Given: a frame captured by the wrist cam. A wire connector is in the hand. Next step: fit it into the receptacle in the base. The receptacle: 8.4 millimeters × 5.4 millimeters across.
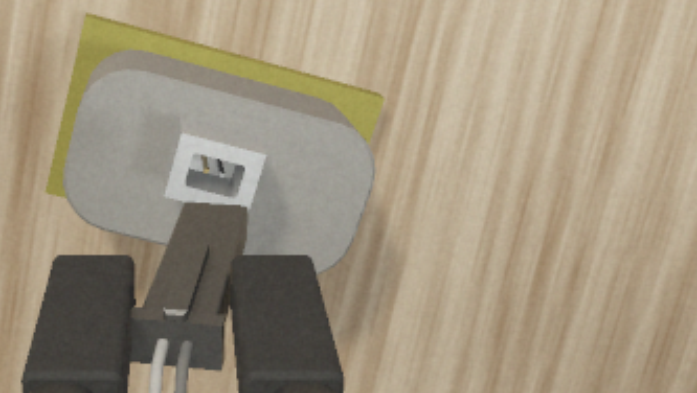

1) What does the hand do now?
Tilt the wire connector's back end 13° right and 7° to the near side, pivoting on its leading end. Twist it 15° clockwise, as seen from its back end. Move the wire connector 1 mm right and 2 mm to the far side. Then slide it straight in.

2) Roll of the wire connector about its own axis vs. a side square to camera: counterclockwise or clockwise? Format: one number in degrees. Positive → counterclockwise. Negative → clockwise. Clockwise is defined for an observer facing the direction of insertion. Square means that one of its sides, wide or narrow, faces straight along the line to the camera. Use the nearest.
16
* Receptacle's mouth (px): (214, 176)
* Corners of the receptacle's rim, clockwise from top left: (193, 152), (246, 166), (236, 199), (183, 185)
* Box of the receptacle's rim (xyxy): [183, 152, 246, 199]
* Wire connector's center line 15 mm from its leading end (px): (195, 282)
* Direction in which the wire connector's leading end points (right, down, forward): [0.18, -0.51, 0.84]
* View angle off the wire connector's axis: 29°
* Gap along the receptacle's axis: 27 mm
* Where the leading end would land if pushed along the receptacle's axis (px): (205, 162)
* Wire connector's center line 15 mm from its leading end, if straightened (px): (223, 264)
